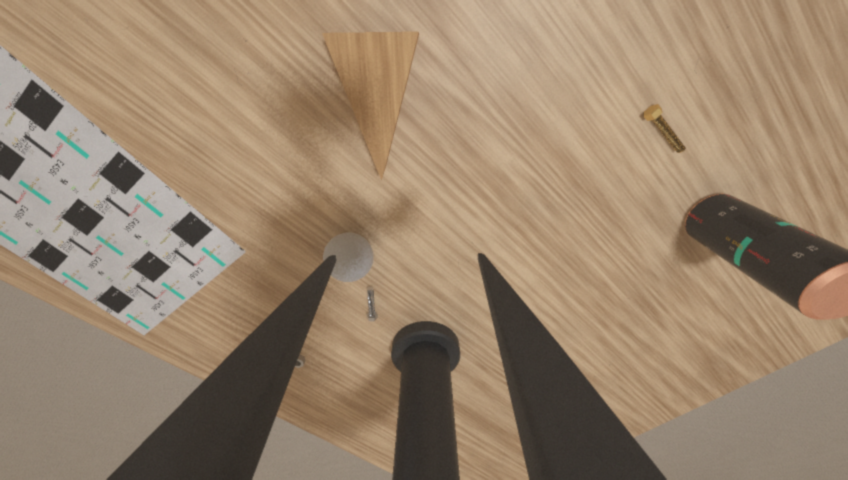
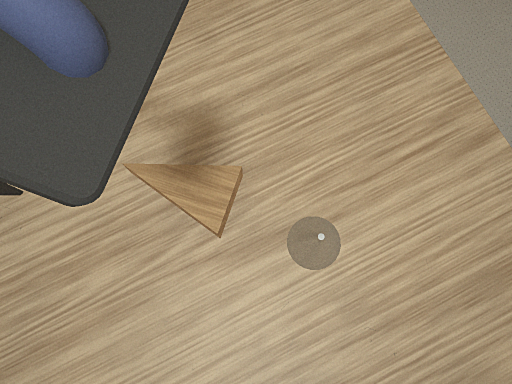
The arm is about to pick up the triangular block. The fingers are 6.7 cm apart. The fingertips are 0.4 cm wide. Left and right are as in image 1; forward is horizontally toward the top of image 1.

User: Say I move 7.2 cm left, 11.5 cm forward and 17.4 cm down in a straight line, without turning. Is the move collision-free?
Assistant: Yes
